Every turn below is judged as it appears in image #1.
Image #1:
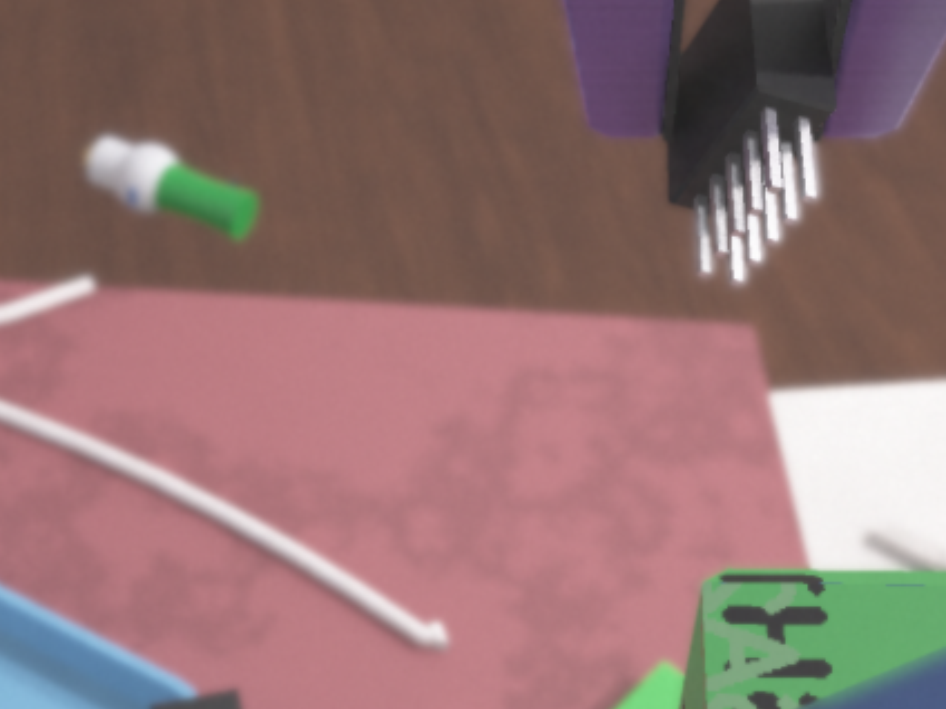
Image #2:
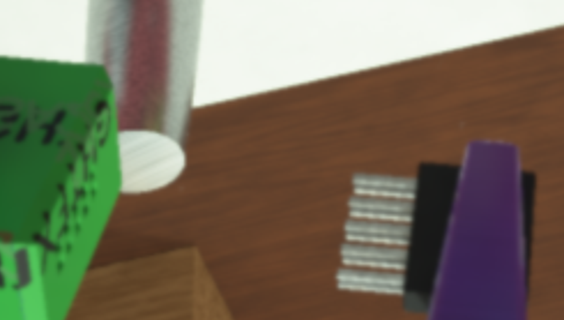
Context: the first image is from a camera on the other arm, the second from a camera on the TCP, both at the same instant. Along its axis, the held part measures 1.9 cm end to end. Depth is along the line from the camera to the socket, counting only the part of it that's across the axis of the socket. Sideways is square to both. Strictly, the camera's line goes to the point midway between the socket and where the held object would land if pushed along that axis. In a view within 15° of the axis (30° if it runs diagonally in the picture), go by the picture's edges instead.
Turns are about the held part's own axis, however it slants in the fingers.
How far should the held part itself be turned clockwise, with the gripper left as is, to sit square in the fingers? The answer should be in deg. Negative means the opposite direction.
-22
